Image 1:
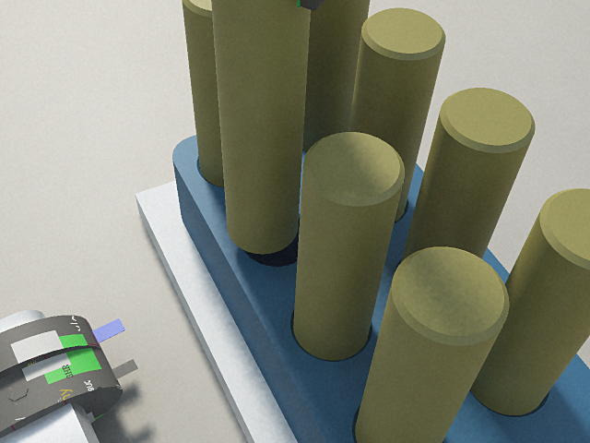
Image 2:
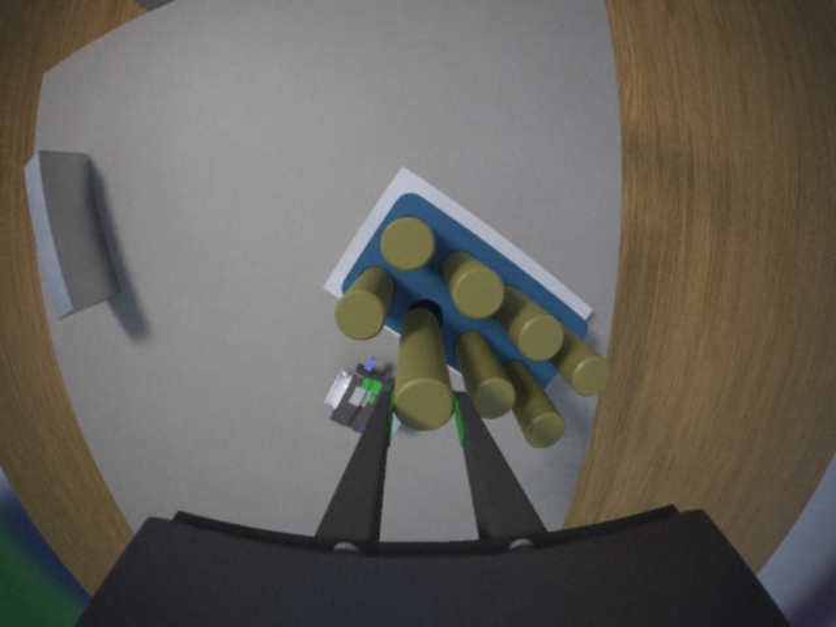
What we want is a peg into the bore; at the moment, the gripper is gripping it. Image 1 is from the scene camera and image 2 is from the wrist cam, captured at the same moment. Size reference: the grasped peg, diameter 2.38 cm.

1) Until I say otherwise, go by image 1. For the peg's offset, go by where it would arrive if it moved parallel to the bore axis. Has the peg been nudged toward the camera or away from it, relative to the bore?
Toward it
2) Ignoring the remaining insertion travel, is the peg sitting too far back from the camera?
No.
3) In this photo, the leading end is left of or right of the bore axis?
Left
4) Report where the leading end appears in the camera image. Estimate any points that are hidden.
[262, 227]
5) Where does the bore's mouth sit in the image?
[276, 236]
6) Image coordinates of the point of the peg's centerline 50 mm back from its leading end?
[262, 116]
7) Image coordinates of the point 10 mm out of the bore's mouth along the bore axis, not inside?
[277, 217]
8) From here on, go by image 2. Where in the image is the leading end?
[419, 325]
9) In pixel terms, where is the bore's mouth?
[425, 317]
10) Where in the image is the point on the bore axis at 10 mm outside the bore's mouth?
[425, 322]
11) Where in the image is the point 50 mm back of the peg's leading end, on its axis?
[421, 354]
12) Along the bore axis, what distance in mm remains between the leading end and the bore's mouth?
5.9 mm
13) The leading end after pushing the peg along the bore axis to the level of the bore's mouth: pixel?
[419, 322]
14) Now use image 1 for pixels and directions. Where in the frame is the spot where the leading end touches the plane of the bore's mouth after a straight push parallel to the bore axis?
[262, 238]
